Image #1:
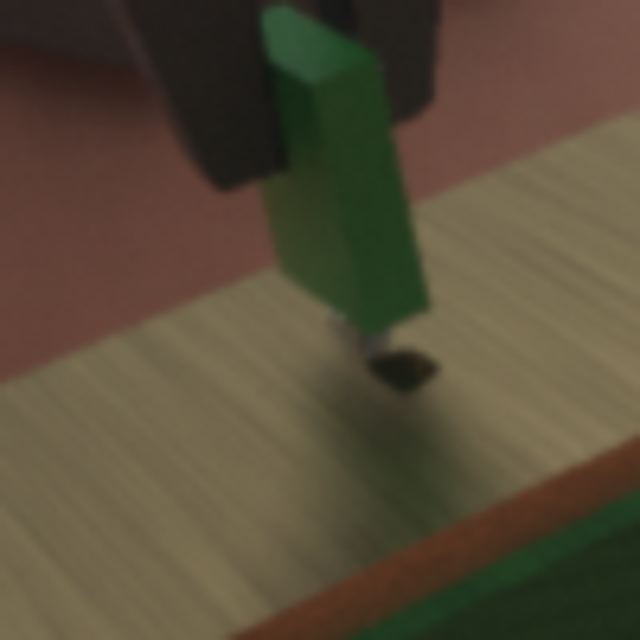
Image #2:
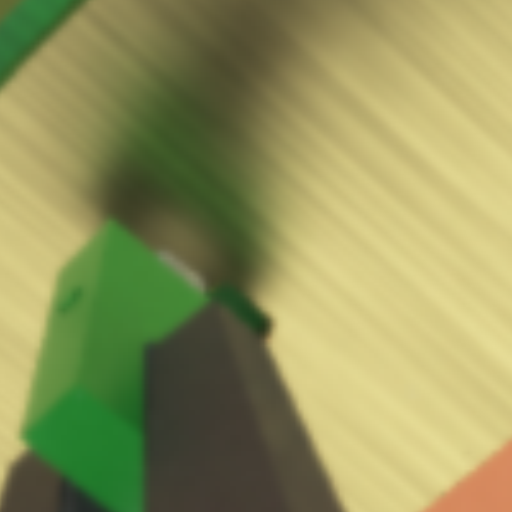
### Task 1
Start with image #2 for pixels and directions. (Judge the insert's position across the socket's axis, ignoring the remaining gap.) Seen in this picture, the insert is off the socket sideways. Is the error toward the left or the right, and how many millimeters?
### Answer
Toward the left, 5.5 mm

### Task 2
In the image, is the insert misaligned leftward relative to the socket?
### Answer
Yes

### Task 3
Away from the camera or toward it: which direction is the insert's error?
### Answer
Toward the camera.

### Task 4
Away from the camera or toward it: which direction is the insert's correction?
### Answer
Away from the camera.

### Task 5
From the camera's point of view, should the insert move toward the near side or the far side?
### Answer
Toward the far side.
